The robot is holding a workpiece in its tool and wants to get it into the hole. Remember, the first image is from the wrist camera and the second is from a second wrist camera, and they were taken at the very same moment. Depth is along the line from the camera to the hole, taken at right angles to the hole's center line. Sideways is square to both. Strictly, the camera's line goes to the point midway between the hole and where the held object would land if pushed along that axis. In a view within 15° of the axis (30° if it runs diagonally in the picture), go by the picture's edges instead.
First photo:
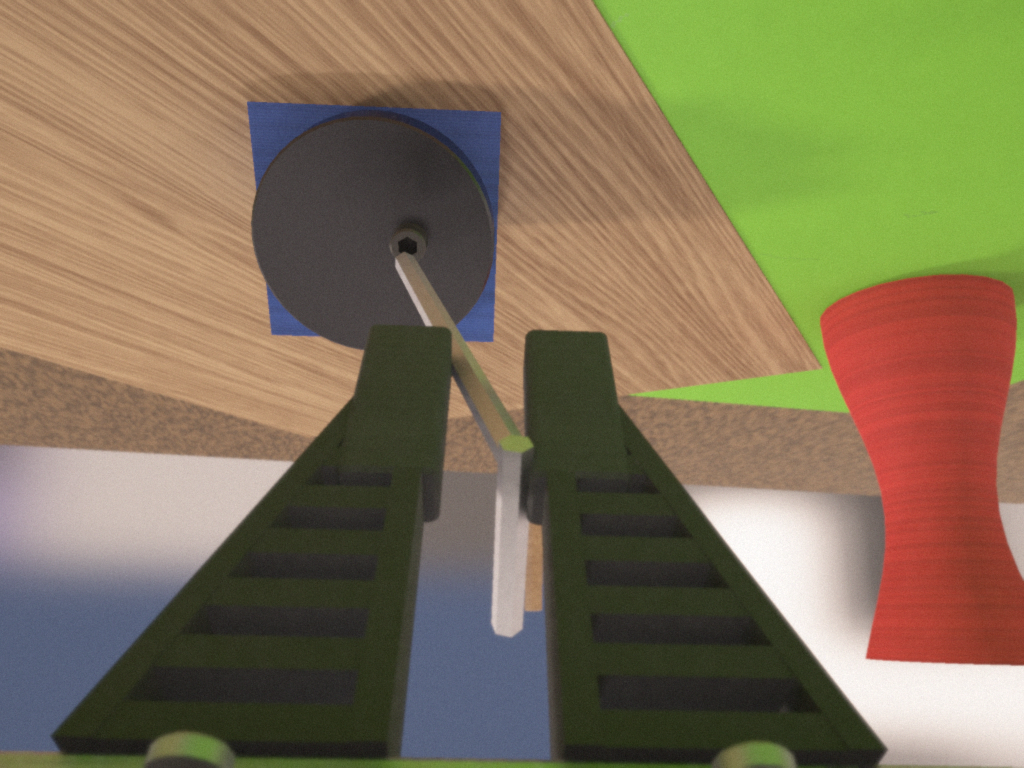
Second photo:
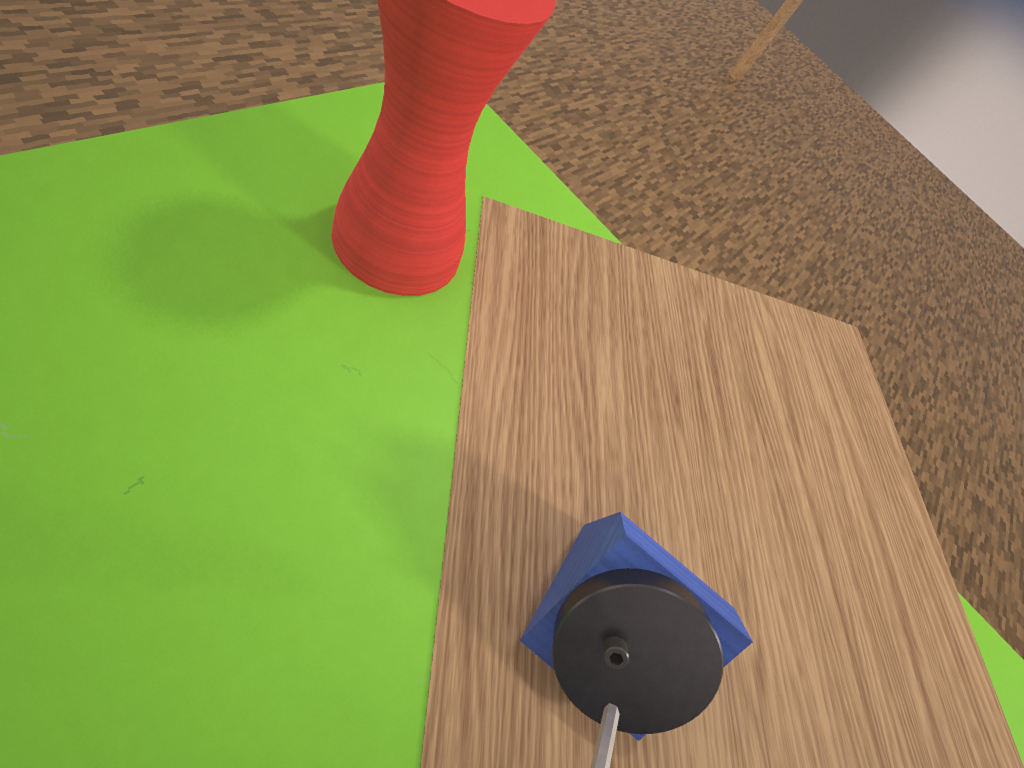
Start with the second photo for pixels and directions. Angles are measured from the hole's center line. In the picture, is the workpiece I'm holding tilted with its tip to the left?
No
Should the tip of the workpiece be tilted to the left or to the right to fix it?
The tip should be tilted to the left.
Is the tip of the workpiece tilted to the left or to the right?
The tip is tilted to the right.
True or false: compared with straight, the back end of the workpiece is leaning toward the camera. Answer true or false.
true
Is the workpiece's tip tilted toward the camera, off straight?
No.
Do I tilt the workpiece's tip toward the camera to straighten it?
Yes.
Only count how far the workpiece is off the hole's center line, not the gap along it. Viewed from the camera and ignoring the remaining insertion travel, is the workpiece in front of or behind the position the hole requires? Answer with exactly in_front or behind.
behind
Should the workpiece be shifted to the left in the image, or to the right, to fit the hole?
It should be shifted to the right.
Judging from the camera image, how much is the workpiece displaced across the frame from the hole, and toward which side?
2.6 mm toward the left
